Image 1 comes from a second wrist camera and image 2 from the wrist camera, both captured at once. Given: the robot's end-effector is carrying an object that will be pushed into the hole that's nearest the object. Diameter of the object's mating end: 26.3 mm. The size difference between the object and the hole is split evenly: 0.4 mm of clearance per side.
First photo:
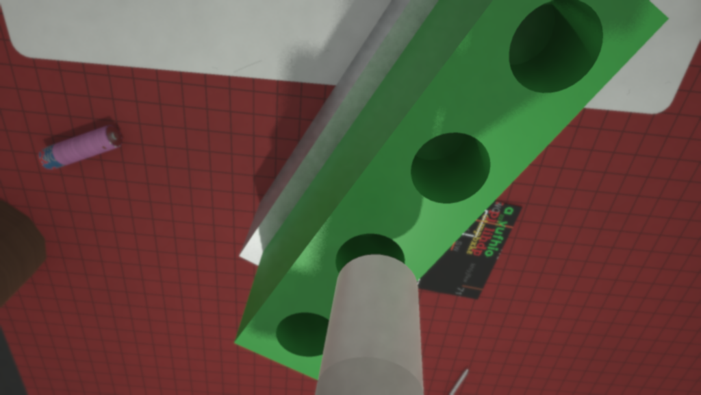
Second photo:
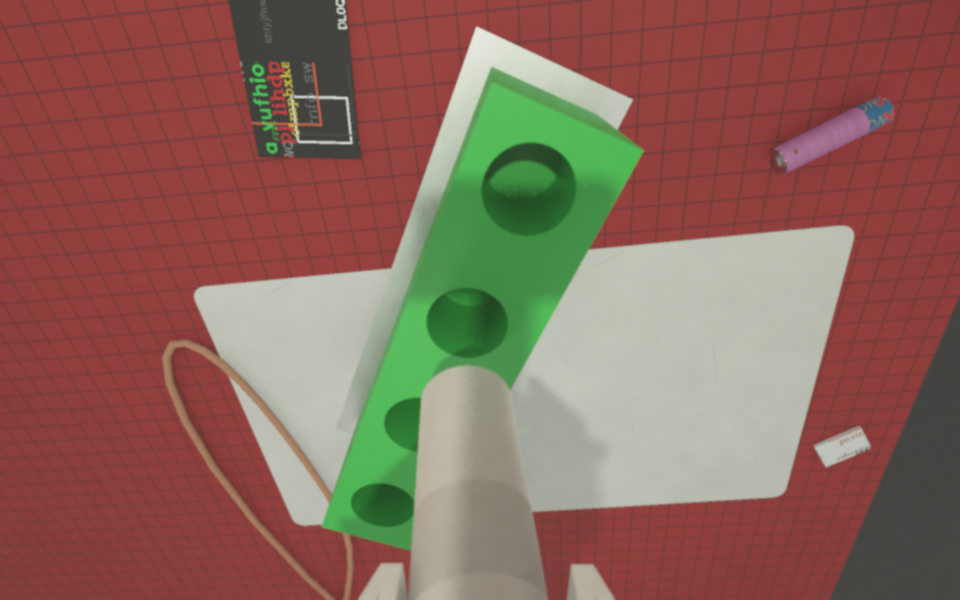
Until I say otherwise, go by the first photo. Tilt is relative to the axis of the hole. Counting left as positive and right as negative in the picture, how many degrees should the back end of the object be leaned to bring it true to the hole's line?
-4°
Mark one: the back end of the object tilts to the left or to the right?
left
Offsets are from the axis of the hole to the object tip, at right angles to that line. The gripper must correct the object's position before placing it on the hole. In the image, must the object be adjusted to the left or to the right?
To the left
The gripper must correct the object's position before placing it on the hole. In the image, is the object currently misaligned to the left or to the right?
To the right
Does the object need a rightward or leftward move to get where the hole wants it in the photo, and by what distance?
Leftward, 2.0 mm
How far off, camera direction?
10.3 mm too close to the camera.
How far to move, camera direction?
10.3 mm away from the camera.
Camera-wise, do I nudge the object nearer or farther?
farther
